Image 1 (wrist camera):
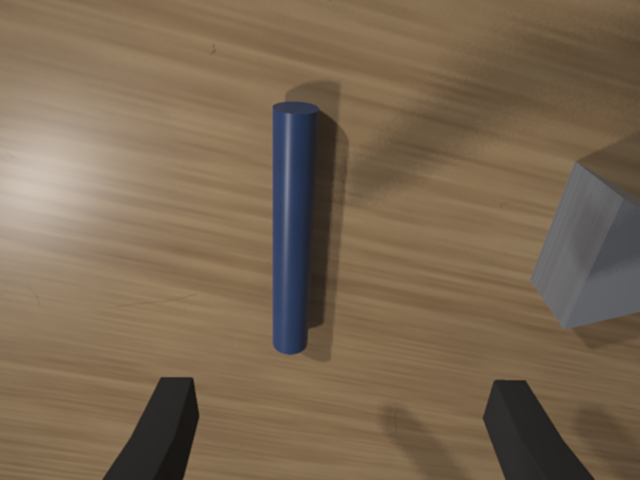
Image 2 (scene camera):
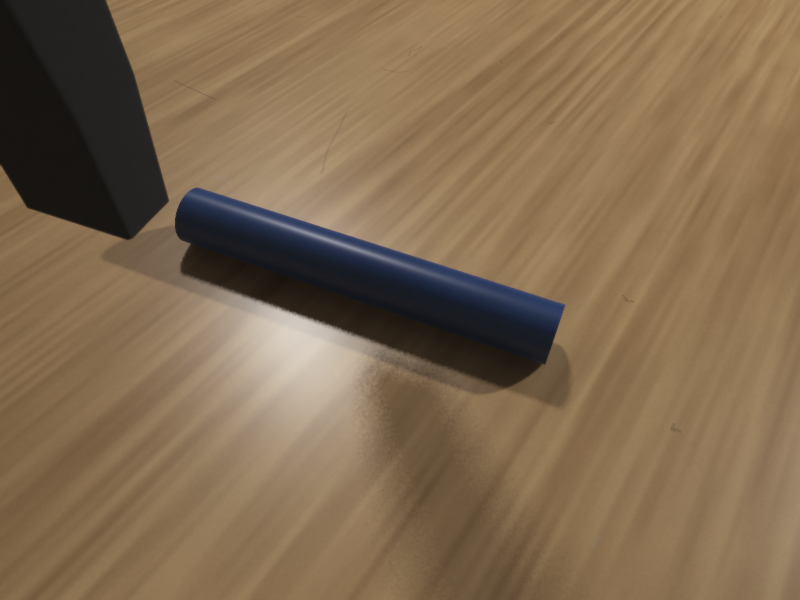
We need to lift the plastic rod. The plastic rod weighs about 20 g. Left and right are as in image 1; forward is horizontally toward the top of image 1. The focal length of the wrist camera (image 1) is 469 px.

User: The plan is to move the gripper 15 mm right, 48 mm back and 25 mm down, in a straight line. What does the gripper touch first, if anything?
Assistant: Nothing

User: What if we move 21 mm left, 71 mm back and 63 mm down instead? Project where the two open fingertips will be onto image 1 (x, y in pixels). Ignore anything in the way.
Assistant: (201, 395) and (377, 396)

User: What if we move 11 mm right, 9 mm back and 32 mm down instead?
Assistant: (250, 343) and (485, 345)

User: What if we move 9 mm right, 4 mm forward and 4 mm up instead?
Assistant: (224, 399) and (527, 401)

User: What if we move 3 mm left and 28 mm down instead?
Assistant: (206, 331) and (453, 334)

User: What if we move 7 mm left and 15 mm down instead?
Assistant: (183, 359) and (449, 362)

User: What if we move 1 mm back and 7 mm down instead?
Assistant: (202, 380) and (480, 382)

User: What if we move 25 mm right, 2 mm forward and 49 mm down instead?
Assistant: (291, 290) and (514, 293)
